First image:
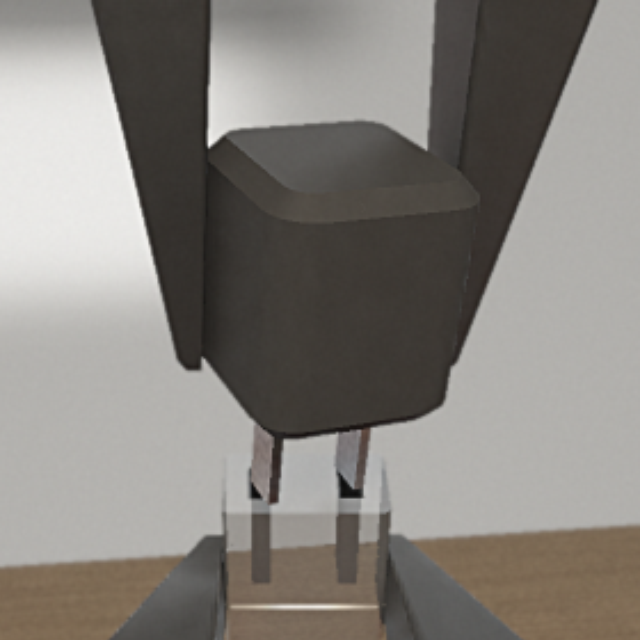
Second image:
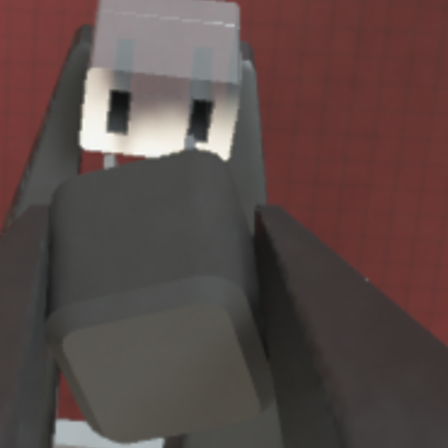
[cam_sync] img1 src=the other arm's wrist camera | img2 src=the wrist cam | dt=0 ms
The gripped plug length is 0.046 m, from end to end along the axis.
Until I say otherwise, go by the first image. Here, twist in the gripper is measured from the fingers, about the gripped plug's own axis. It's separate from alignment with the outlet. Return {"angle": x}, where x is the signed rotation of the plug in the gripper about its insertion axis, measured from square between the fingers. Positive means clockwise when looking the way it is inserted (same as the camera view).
{"angle": -17}

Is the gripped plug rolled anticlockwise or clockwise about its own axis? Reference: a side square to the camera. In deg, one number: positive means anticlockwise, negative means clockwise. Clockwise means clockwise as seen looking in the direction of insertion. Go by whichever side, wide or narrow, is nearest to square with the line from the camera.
27

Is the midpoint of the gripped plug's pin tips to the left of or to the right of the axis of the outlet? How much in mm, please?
0.2 mm right

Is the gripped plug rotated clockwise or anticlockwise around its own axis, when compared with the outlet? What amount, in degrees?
22° anticlockwise

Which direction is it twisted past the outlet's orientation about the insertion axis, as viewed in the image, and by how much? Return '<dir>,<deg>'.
counterclockwise,22

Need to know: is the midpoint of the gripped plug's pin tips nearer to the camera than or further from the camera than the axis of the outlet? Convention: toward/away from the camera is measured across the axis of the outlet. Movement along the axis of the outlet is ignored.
nearer
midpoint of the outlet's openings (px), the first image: [305, 482]
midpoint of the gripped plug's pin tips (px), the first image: [306, 486]
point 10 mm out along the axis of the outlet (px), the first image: [306, 421]
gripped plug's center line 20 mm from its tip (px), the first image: [319, 354]
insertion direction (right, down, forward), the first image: [0.02, 0.81, 0.58]
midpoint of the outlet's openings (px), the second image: [159, 117]
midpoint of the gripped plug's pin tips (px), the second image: [153, 159]
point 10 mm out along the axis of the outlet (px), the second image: [156, 156]
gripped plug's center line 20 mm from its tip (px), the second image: [157, 244]
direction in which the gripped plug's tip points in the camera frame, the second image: [0.02, -0.65, 0.76]
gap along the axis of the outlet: 3.1 mm
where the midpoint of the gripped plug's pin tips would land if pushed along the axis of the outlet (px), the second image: [154, 147]
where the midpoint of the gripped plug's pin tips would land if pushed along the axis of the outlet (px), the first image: [306, 505]
